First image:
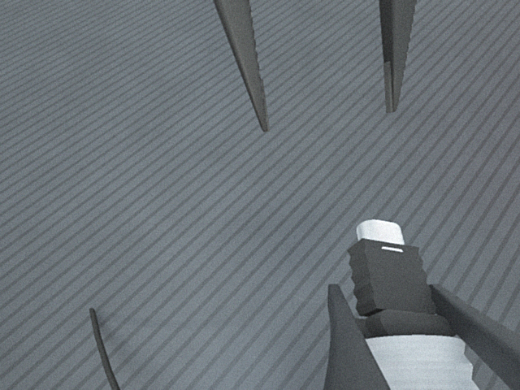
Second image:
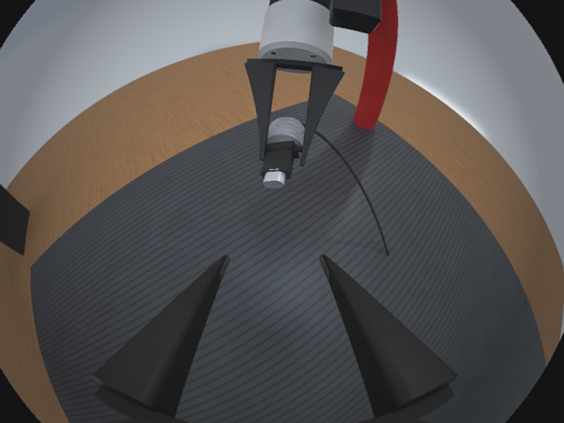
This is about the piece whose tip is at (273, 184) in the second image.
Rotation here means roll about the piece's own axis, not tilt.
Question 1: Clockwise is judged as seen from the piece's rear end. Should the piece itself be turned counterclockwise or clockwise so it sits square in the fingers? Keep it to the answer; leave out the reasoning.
Counterclockwise
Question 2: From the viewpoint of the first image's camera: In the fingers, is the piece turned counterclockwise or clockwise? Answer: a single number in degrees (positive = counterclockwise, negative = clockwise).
-18
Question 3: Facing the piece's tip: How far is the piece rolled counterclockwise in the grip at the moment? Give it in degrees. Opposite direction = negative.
18
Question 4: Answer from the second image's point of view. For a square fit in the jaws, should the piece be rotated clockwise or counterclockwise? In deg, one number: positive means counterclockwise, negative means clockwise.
-18
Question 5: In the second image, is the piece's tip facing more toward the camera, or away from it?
Toward
